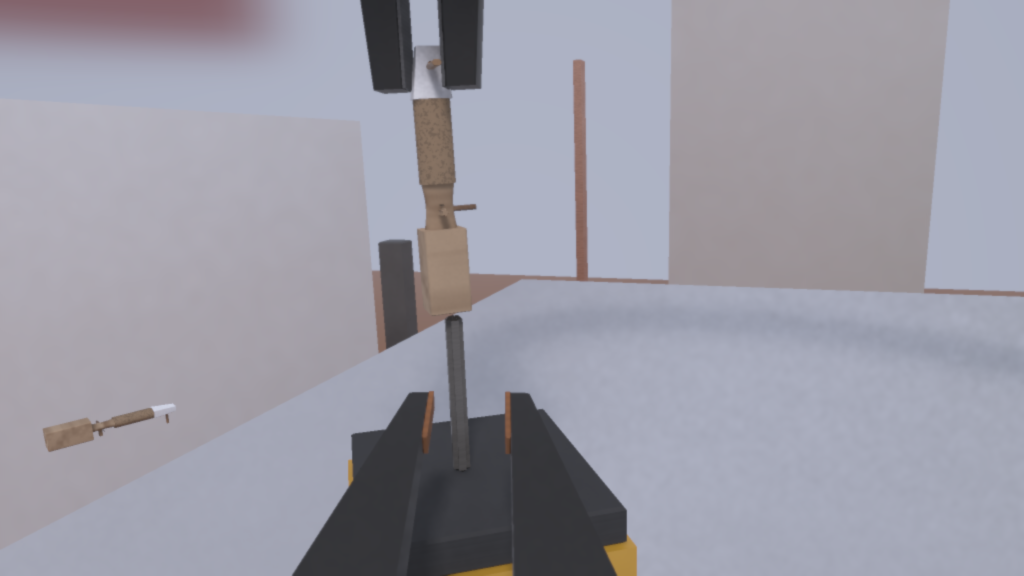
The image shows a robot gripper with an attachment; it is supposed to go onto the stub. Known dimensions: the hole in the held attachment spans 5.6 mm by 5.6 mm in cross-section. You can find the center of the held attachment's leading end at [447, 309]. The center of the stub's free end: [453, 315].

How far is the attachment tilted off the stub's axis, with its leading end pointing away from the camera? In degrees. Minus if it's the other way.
0
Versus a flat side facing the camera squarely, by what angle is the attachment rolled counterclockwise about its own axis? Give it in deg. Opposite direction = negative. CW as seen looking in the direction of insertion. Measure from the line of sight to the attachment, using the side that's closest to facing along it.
13
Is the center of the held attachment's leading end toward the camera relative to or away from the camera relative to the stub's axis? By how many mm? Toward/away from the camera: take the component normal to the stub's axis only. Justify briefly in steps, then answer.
Leading end at [447, 309], stub at [453, 315]
Gap along the axis ≈ 1.8 mm
Pushed straight on, it lands at [447, 315]
Its miss has a component of 0.3 px away from the camera
Scale that way ≈ 0.76 px/mm
Offset = 0.3 / 0.76 = 0.4 mm
=> Away, 0.4 mm
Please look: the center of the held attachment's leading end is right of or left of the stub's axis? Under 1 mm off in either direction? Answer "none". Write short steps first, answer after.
Leading end at [447, 309], stub at [453, 315]
Gap along the axis ≈ 1.8 mm
Pushed straight on, it lands at [447, 315]
Its miss has a component of 5.5 px left
Scale that way ≈ 3.3 px/mm
Offset = 5.5 / 3.3 = 1.7 mm
=> Left
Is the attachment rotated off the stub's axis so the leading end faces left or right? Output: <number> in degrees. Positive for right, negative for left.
1
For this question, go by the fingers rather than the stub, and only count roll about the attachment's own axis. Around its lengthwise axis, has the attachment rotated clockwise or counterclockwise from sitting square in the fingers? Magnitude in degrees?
Counterclockwise, 25 degrees
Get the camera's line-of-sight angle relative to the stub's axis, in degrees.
77 degrees
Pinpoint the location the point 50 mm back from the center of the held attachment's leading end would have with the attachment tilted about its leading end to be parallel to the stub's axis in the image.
[437, 141]
